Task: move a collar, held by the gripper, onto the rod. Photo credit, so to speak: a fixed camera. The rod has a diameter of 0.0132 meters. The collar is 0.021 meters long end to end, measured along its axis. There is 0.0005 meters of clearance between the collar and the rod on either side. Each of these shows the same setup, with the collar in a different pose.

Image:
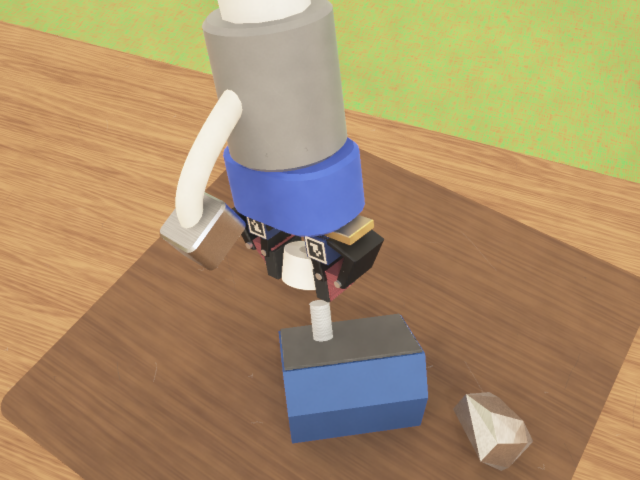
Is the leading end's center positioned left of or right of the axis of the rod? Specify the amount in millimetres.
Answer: left, 6.3 mm
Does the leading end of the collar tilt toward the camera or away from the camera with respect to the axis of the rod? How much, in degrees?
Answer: away, 6.4 degrees
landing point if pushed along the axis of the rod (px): (310, 306)

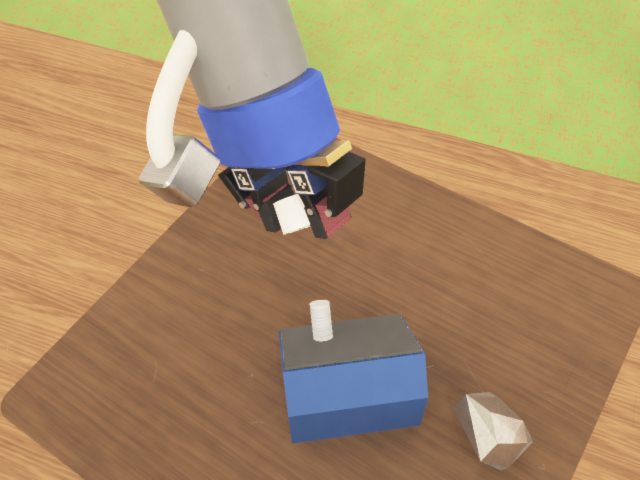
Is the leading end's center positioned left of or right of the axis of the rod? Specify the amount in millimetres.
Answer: left, 2.0 mm
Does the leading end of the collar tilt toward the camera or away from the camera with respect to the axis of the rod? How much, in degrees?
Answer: toward, 14.1 degrees
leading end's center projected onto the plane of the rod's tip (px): (316, 303)

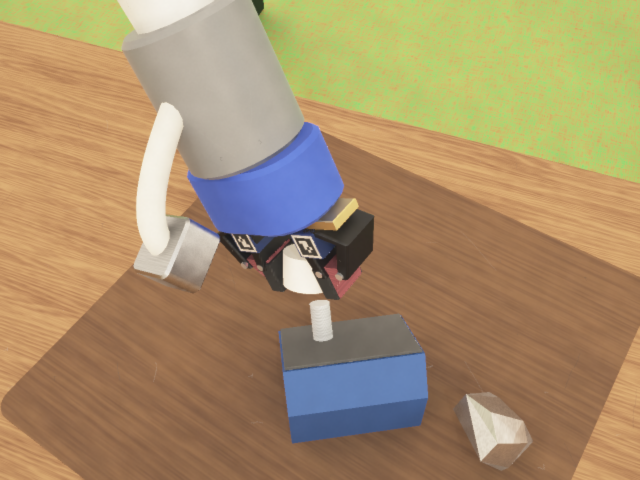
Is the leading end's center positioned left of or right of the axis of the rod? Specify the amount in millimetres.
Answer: left, 4.3 mm
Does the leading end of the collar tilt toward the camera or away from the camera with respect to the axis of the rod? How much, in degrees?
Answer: away, 5.5 degrees
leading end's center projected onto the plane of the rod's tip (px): (314, 320)

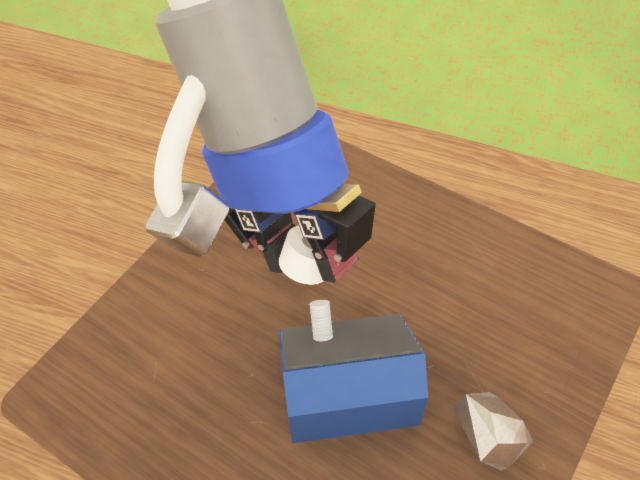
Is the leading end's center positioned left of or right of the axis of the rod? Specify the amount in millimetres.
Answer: left, 7.6 mm
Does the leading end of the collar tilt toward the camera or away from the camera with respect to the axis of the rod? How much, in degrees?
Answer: away, 26.1 degrees
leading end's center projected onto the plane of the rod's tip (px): (308, 307)

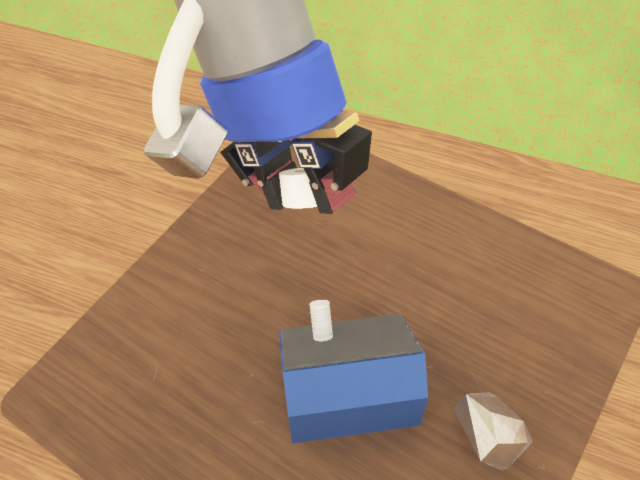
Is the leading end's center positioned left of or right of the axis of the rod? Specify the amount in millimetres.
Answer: 0.0 mm
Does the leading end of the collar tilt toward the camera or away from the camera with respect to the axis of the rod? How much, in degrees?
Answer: 0.0 degrees
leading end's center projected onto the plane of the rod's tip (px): (319, 303)

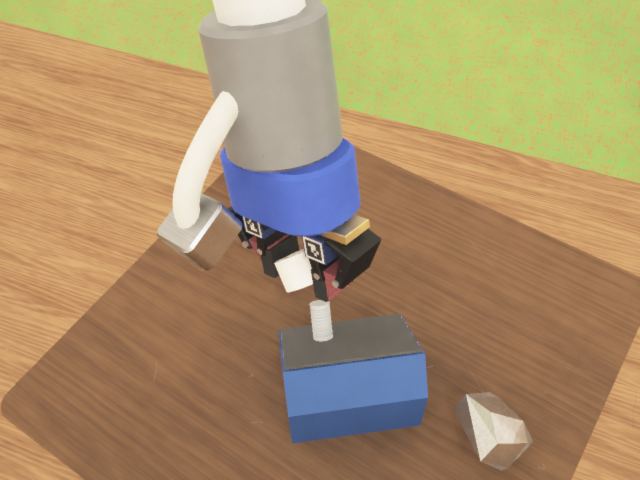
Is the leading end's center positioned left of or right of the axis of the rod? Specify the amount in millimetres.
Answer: left, 4.4 mm
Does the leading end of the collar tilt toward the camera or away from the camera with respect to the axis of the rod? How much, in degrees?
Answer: toward, 10.8 degrees
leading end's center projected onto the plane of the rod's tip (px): (313, 306)

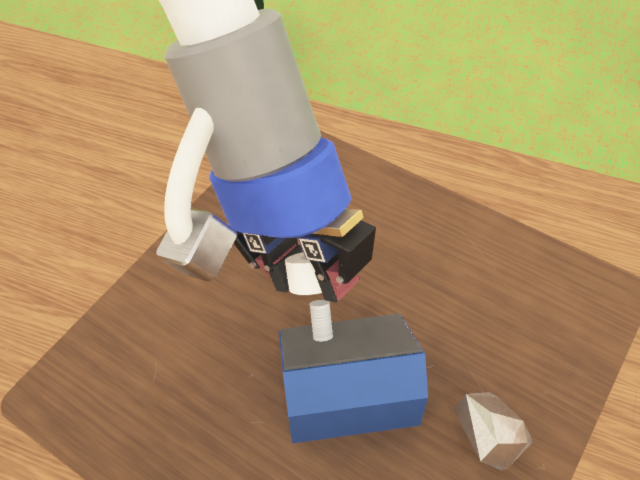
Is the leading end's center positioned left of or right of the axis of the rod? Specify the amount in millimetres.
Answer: left, 2.1 mm
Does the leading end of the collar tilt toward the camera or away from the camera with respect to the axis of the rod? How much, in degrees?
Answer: toward, 1.9 degrees
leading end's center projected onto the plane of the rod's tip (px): (316, 303)

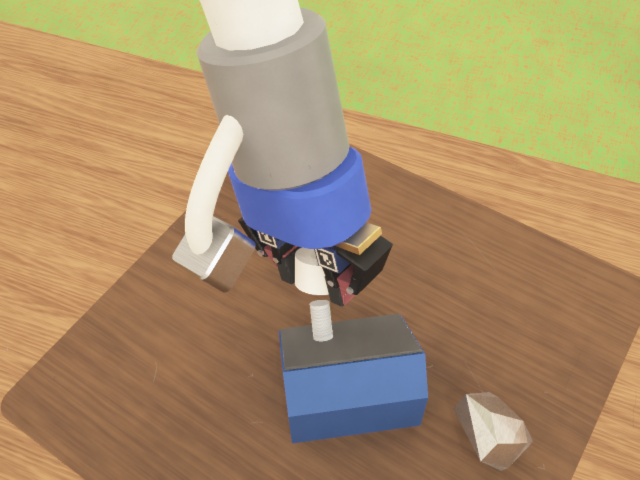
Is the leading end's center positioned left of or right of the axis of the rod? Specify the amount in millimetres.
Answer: right, 1.9 mm
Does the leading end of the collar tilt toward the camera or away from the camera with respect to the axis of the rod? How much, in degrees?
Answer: away, 10.1 degrees
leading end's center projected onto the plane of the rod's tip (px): (322, 301)
